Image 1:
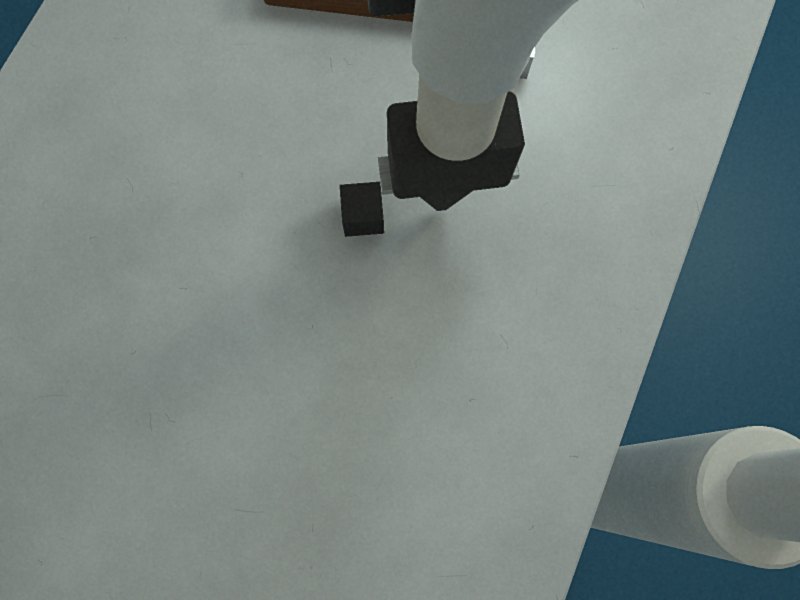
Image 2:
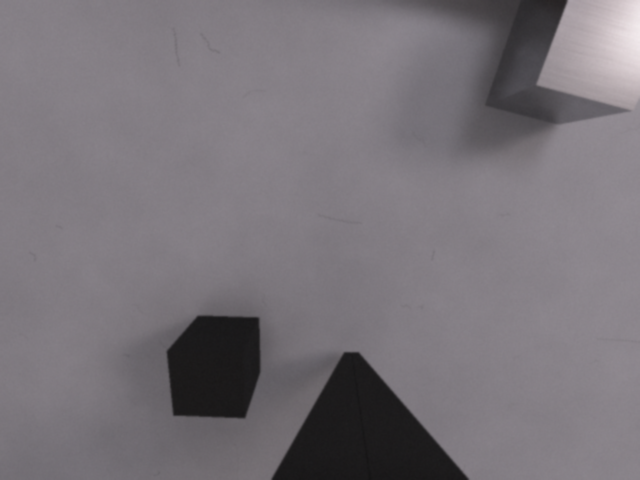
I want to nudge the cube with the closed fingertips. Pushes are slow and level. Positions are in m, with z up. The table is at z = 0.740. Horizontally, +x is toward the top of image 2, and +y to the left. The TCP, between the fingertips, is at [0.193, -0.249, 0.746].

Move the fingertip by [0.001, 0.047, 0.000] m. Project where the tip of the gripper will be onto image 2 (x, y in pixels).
[247, 352]

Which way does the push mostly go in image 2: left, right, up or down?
left

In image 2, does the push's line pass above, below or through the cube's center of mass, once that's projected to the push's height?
Through it

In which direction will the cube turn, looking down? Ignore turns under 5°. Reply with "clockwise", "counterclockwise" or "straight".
straight
